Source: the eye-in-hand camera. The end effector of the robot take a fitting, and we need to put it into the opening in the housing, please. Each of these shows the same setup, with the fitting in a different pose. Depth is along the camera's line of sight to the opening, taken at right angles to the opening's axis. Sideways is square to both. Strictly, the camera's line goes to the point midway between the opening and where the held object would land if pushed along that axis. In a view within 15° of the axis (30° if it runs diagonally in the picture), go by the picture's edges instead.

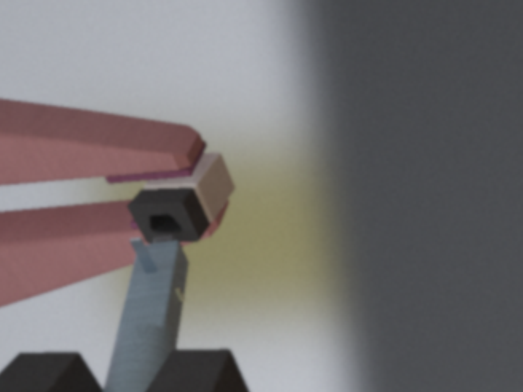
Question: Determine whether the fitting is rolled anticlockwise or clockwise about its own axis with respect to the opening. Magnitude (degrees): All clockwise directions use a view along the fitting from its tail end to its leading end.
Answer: clockwise, 2°
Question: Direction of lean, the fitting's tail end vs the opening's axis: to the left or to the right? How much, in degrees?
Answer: right, 10°
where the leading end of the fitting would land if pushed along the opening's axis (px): (170, 237)

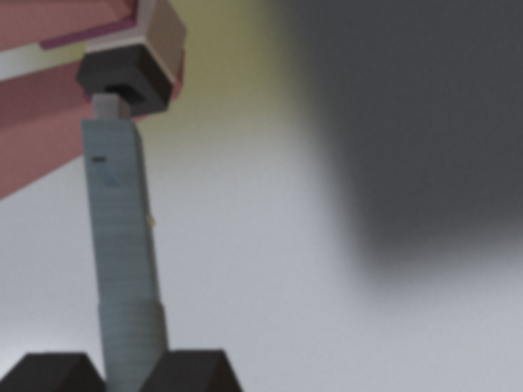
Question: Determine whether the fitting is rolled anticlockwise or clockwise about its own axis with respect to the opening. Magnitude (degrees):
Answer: clockwise, 21°
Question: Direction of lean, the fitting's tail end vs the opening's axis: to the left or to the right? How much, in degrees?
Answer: right, 16°
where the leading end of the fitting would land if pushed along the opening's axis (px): (115, 76)

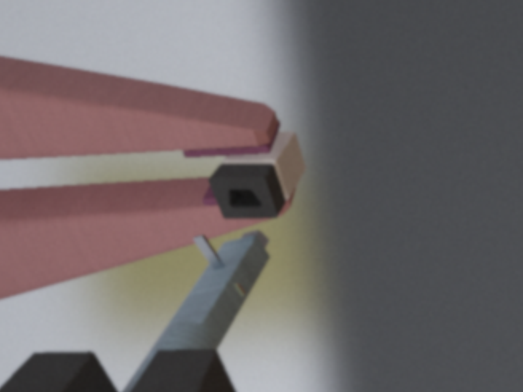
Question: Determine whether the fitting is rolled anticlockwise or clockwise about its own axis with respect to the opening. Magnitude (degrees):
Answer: anticlockwise, 13°
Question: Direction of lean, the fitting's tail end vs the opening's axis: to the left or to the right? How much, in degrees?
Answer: 0°
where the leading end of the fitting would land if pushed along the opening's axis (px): (256, 234)

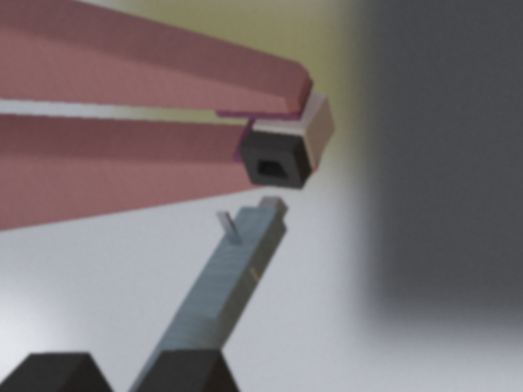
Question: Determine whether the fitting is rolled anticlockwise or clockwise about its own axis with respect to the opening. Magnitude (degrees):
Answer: anticlockwise, 4°
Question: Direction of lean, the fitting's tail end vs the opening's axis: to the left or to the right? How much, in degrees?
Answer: 0°
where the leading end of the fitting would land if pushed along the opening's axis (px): (291, 173)

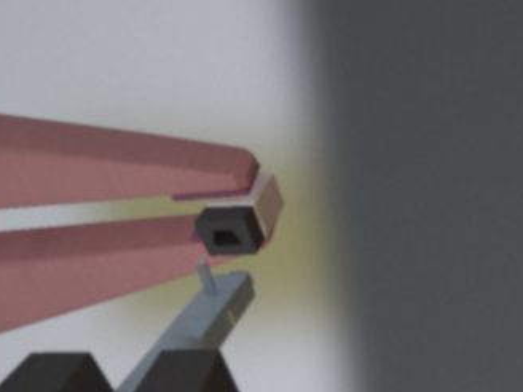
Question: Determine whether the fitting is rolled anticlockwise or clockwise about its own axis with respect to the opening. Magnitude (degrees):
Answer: clockwise, 1°
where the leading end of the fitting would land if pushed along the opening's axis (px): (257, 247)

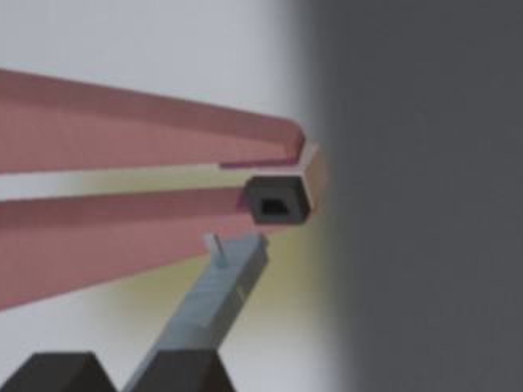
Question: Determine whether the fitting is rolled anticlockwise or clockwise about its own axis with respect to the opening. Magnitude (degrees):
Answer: 0°
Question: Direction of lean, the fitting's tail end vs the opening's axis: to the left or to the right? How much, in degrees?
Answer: 0°
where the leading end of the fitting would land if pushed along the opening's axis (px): (273, 207)

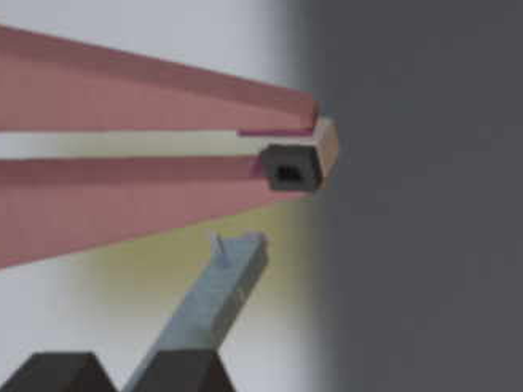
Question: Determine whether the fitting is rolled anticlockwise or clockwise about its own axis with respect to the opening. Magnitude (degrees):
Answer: clockwise, 1°
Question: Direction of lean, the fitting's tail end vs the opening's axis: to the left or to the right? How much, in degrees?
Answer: 0°
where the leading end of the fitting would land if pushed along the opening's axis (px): (291, 179)

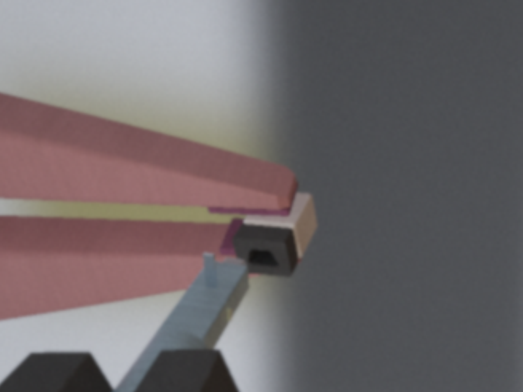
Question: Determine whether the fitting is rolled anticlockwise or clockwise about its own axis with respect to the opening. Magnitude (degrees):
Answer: clockwise, 8°
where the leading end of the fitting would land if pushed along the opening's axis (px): (244, 250)
